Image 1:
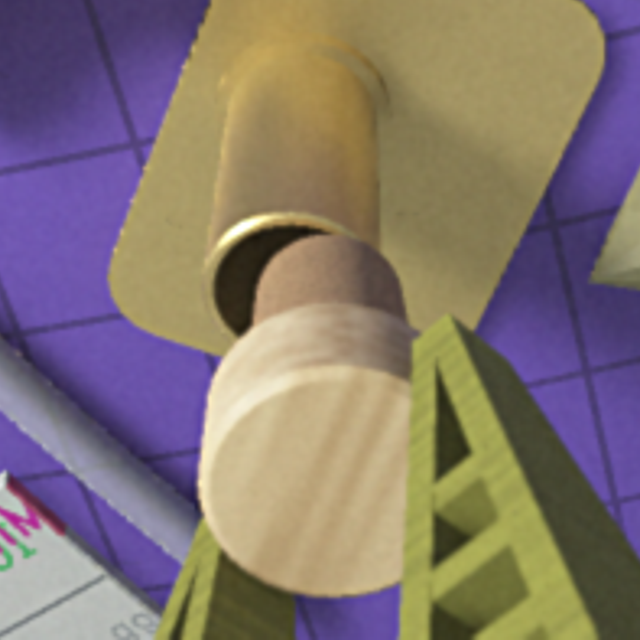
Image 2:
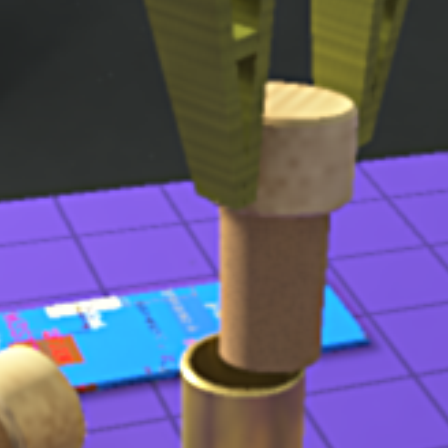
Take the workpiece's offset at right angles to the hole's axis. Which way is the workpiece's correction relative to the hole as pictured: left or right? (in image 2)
Left
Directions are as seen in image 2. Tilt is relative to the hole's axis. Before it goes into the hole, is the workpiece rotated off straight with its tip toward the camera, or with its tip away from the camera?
It's rotated with its tip toward the camera.
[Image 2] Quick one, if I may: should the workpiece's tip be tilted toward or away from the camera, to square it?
Away
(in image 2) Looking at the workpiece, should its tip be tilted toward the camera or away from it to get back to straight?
away
